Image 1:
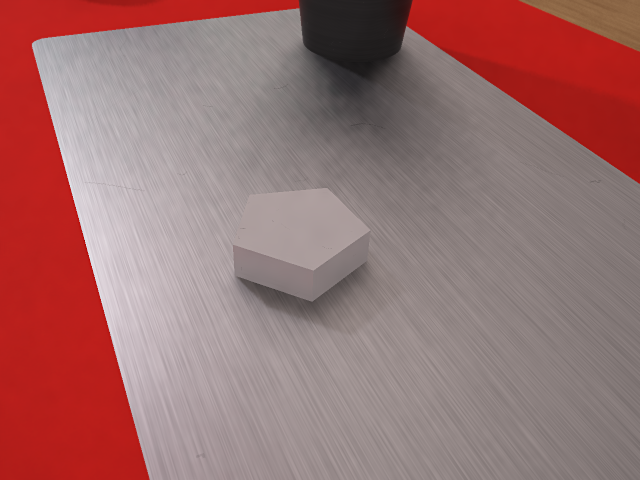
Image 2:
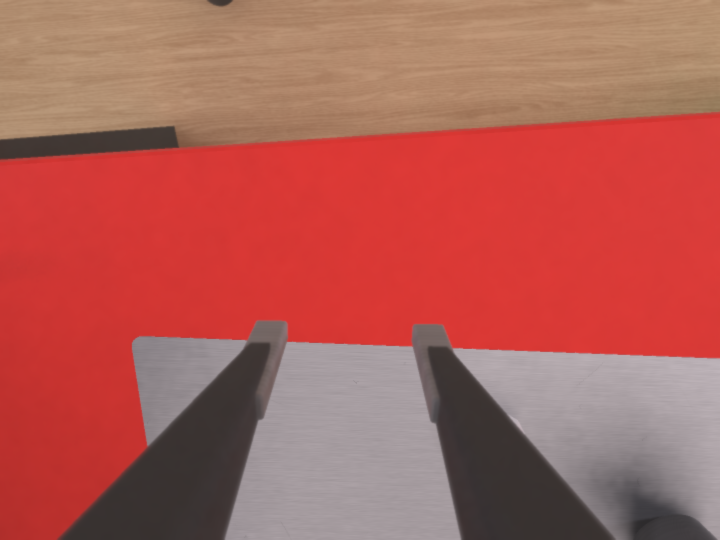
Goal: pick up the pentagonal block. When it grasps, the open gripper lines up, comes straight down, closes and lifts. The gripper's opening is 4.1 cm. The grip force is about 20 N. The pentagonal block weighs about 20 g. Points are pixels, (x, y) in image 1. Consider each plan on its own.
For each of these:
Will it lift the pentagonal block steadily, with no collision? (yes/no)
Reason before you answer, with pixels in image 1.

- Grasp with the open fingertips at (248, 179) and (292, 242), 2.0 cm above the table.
Way in: clear.
Between the pads: nothing. They close 0.6 cm short of it.
Answer: no

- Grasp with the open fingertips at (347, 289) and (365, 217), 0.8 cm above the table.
Way in: clear.
The fingers overlap it by 0.6 cm from their tips.
They meet a corner or a slope.
That's too steep for friction to hold.
Answer: no
